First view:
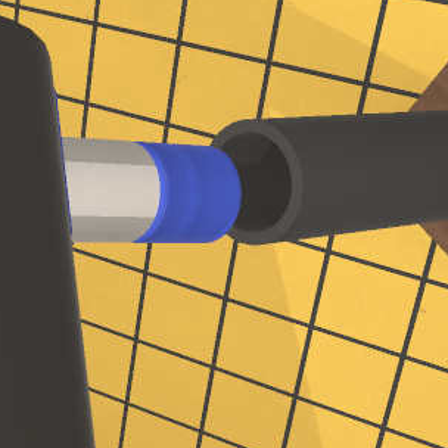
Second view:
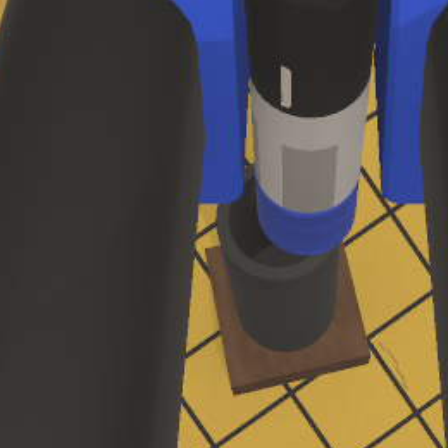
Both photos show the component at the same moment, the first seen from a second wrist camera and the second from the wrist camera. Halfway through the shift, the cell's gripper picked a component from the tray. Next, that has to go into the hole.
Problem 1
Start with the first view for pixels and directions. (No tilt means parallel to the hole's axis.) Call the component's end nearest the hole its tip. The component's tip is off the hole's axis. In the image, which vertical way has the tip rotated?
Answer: Down
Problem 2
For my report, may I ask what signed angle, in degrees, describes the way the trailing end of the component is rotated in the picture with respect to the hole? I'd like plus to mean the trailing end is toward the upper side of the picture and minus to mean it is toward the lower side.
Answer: +5°
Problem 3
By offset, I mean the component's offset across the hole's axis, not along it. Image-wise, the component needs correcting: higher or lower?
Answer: Higher
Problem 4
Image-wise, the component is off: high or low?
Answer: Low
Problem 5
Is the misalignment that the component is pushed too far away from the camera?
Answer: No
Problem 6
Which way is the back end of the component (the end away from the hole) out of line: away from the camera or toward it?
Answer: Away from the camera
